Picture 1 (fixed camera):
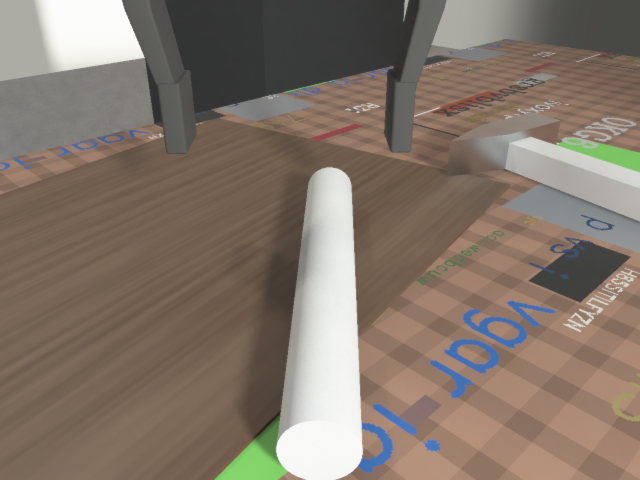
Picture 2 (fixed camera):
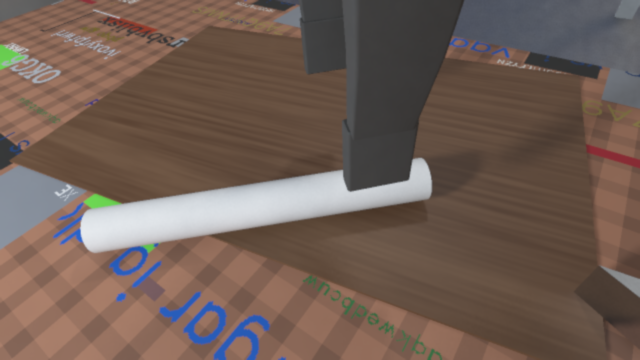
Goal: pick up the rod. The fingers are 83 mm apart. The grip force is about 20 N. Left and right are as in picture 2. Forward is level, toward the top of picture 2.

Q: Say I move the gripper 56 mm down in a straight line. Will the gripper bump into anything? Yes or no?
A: Yes
